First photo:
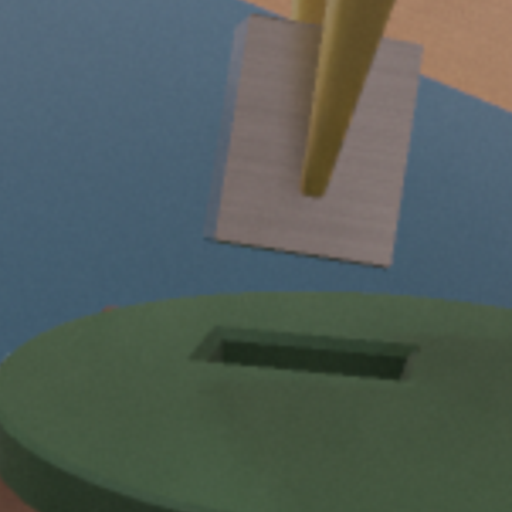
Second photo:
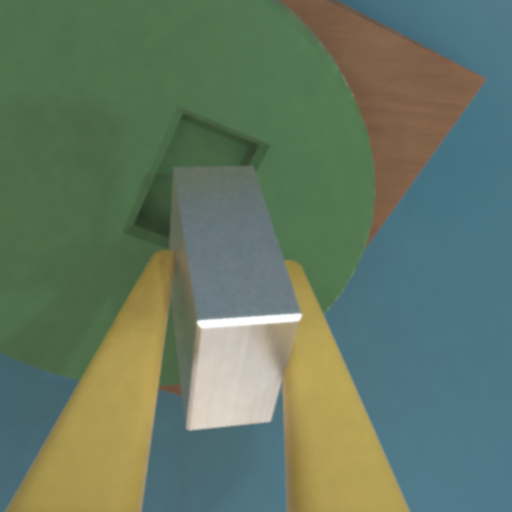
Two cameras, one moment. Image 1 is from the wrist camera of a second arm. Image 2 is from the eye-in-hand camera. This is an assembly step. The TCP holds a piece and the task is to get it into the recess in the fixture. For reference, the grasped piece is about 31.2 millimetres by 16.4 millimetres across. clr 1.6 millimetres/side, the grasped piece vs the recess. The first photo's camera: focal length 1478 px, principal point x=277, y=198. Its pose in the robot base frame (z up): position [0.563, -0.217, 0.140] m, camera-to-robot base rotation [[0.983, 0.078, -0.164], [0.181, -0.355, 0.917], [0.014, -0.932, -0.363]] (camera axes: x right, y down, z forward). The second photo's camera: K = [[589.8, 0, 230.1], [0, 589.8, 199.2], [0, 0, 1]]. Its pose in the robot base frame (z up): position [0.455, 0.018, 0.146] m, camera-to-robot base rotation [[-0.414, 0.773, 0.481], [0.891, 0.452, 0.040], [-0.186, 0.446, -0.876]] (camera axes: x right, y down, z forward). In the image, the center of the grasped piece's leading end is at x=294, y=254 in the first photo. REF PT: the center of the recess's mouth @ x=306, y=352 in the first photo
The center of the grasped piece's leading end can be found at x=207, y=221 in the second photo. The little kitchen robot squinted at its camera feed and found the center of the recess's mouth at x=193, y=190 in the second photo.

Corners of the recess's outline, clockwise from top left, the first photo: x=223, y=329, x=408, y=346, x=398, y=377, x=199, y=357
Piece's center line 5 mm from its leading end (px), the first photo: x=298, y=226
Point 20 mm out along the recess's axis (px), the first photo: x=312, y=241
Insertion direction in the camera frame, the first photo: [-0.05, 0.98, 0.18]
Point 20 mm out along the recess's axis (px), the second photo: x=187, y=237
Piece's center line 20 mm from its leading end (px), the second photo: x=221, y=290
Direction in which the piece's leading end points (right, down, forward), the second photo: [-0.17, -0.64, 0.75]
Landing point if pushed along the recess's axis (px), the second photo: x=210, y=183
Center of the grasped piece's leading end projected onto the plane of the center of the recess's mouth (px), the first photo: x=289, y=345
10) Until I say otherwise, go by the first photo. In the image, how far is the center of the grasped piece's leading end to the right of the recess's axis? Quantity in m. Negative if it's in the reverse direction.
-0.0032
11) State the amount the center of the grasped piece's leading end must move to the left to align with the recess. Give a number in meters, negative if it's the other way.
-0.0032
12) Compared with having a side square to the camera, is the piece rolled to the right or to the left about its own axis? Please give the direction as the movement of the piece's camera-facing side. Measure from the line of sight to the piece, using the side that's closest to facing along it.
Right
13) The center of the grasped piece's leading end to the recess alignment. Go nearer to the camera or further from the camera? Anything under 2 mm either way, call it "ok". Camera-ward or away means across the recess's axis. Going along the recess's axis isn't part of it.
Nearer
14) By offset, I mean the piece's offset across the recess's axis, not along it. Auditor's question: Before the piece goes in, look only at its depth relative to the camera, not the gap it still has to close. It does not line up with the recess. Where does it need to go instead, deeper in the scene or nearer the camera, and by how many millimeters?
Nearer the camera, 3.5 mm
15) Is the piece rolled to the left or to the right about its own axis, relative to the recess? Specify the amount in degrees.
19 deg right
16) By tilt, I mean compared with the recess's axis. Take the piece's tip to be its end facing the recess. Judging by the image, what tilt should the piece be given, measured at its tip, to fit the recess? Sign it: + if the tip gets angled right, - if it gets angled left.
6°
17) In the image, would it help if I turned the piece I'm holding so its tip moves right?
Yes
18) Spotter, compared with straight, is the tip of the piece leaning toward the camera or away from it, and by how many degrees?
Toward the camera, 12°
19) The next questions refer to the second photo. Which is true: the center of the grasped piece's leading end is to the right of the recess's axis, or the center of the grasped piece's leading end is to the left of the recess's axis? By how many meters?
0.0040 m right
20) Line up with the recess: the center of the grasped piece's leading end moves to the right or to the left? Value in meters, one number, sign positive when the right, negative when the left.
-0.0040
